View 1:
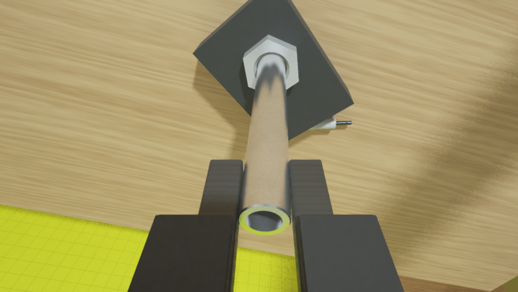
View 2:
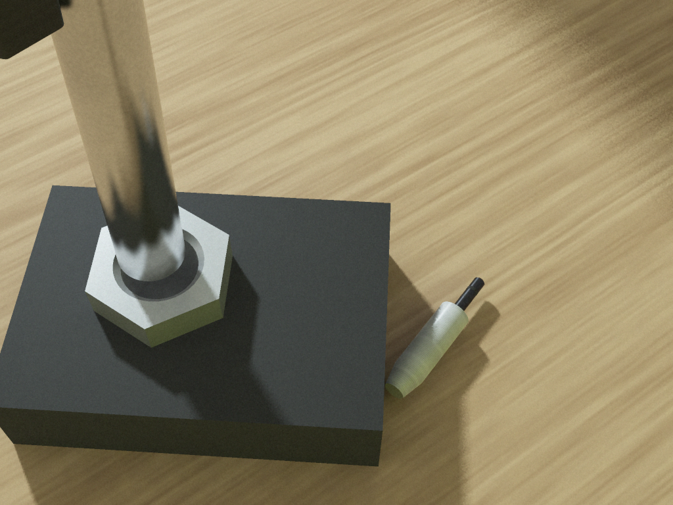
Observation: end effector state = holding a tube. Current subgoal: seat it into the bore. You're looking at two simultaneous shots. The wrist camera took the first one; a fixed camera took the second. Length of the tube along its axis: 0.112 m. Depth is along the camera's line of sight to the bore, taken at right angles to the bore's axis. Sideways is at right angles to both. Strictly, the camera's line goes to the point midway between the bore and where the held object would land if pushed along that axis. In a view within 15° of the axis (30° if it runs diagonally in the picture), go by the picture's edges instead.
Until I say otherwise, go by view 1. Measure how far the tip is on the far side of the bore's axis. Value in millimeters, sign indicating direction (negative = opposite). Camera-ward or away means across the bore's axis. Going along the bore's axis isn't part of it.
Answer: -2.4
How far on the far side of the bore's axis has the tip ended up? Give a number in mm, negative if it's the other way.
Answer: -2.4
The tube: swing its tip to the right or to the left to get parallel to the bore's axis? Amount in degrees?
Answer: right, 1.1 deg
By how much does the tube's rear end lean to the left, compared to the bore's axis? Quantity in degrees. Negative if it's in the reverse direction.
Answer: -1.1
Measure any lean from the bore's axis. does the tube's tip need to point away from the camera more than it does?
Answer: yes
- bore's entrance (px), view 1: (271, 70)
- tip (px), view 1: (271, 67)
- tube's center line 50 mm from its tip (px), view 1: (269, 112)
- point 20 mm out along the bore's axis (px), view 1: (270, 83)
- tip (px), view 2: (151, 252)
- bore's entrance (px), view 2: (158, 262)
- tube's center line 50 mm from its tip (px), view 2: (121, 123)
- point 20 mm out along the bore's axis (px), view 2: (144, 216)
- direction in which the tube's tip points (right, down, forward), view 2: [-0.05, 0.54, 0.84]
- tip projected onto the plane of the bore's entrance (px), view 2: (152, 256)
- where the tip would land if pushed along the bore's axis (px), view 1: (271, 66)
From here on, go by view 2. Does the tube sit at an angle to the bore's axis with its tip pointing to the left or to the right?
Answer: left
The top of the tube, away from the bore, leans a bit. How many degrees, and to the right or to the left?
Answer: 2.2° to the right
